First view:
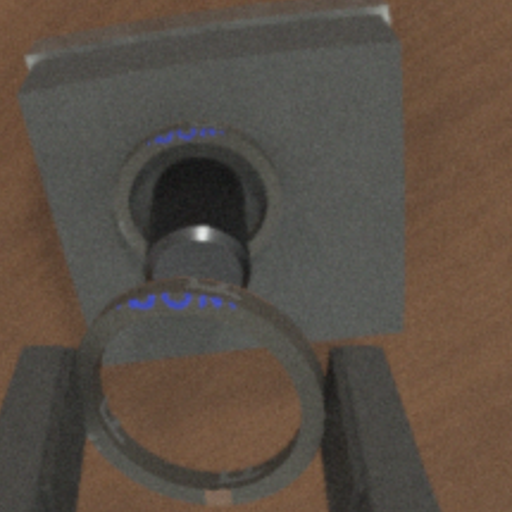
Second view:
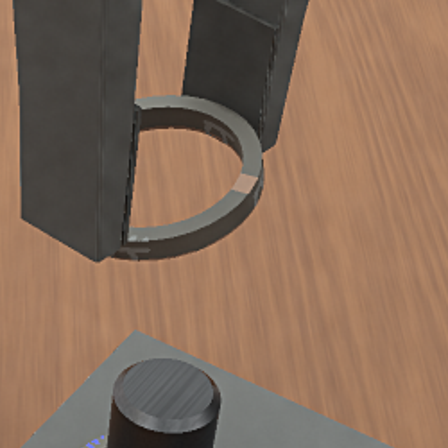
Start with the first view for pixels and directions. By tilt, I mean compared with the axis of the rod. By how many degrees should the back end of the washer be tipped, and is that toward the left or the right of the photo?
13°, toward the right.
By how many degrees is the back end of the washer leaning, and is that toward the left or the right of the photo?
13°, toward the left.
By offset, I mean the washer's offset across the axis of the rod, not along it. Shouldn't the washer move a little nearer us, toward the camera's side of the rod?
No
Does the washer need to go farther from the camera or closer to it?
Farther from the camera, by 10 mm.
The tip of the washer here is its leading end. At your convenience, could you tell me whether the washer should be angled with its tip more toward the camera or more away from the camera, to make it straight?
Toward
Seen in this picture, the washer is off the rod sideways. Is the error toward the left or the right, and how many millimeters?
Toward the right, 1 mm
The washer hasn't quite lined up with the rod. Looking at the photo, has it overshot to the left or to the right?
It has overshot to the right.
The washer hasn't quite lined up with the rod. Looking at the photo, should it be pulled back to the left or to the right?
It should be pulled back to the left.
